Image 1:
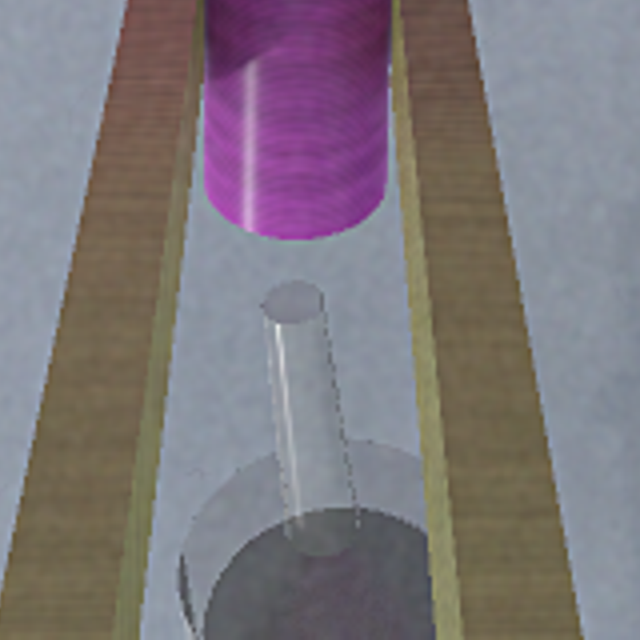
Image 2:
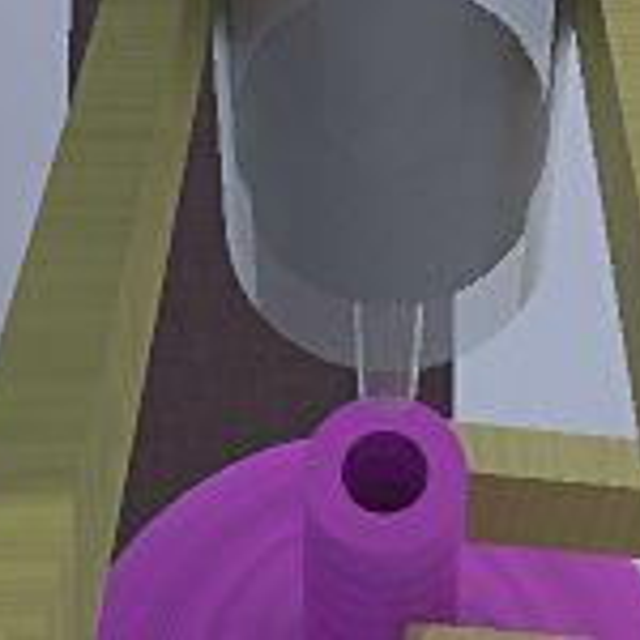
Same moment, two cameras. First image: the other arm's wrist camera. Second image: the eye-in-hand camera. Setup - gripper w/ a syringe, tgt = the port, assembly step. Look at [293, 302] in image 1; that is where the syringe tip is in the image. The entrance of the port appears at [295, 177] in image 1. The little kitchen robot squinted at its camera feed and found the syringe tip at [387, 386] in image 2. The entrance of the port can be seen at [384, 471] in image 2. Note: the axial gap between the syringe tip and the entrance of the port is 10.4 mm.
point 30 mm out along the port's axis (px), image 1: [289, 523]
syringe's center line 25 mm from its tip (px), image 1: [329, 576]
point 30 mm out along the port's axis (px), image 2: [393, 209]
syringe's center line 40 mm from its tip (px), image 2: [392, 60]
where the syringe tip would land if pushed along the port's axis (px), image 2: [384, 471]
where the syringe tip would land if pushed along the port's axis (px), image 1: [295, 177]
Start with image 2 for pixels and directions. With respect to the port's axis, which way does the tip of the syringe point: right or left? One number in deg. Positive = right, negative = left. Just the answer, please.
1
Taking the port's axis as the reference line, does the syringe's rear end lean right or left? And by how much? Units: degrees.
left, 1°
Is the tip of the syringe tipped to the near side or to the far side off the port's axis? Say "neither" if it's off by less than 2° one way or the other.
far side
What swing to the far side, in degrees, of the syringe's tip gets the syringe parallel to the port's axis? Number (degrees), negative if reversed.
-7
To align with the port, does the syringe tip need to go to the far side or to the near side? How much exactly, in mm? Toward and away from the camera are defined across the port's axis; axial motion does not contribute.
0.0 mm
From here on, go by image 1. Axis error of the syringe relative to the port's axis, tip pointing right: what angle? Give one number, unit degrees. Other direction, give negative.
-7
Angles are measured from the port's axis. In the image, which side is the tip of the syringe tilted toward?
Left
